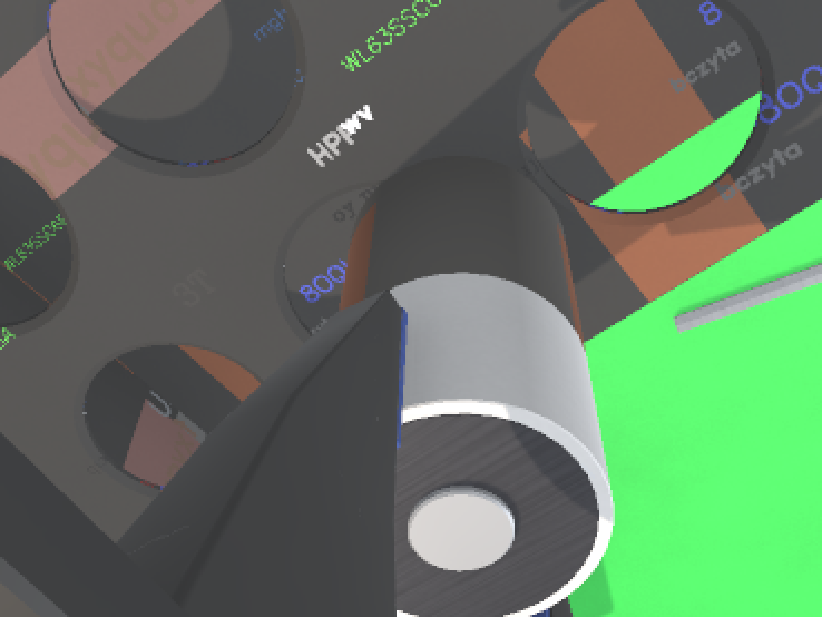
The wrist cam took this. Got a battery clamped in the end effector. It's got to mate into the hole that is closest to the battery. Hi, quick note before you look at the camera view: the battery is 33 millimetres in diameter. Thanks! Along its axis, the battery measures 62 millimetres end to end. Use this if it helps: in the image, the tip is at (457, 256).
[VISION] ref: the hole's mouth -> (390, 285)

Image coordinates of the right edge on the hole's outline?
(497, 287)

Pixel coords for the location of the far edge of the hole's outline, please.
(391, 371)

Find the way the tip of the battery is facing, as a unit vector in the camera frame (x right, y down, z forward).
[0.00, -0.58, 0.81]

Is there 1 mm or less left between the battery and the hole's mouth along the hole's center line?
yes

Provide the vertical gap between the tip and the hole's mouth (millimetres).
1

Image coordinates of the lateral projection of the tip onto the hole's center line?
(390, 288)

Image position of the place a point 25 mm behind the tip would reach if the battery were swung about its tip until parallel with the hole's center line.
(461, 351)

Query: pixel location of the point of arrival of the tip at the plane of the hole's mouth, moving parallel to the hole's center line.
(457, 253)

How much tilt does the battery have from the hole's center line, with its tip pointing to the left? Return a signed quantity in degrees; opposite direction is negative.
-1

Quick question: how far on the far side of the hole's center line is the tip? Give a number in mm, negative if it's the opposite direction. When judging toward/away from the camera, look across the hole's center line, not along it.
-6

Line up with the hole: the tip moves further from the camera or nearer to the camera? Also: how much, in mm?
6 mm further

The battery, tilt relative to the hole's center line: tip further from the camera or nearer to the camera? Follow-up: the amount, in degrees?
3° further

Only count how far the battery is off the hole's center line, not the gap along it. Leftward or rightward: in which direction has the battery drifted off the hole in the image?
Rightward

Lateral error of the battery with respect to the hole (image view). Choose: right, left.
Right
